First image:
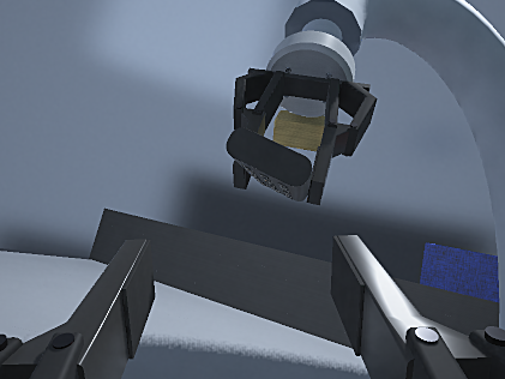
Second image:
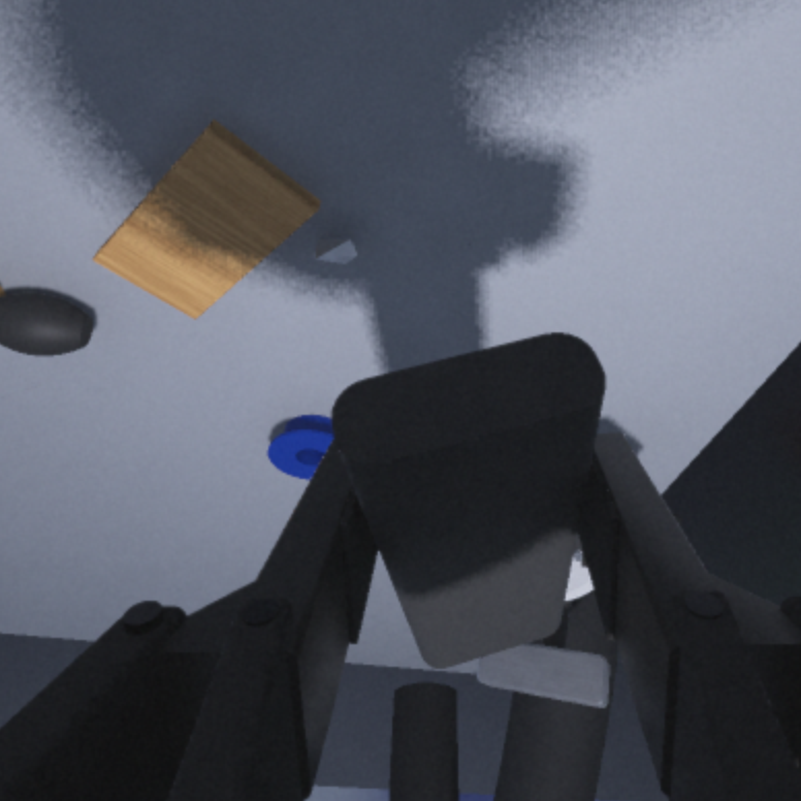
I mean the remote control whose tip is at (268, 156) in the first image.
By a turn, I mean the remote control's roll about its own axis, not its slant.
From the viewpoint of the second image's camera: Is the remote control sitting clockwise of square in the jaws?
No

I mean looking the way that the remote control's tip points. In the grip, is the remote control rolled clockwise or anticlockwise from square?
Anticlockwise

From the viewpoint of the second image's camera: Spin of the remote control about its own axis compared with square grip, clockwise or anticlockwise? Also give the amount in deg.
15 degrees anticlockwise

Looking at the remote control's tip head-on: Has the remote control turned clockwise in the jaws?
Yes
